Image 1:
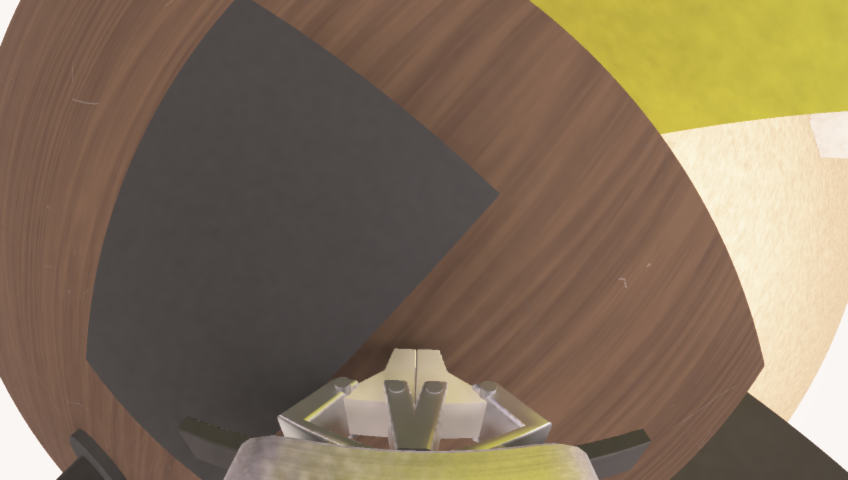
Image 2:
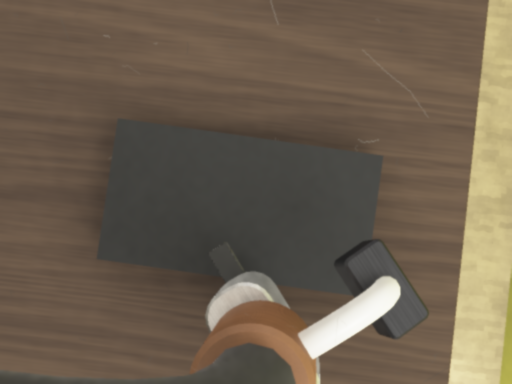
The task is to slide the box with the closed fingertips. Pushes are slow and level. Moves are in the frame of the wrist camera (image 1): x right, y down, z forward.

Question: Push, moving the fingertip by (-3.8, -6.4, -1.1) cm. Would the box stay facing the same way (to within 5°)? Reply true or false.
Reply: false

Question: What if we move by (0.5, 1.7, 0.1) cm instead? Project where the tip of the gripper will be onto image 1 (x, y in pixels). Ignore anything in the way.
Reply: (430, 406)
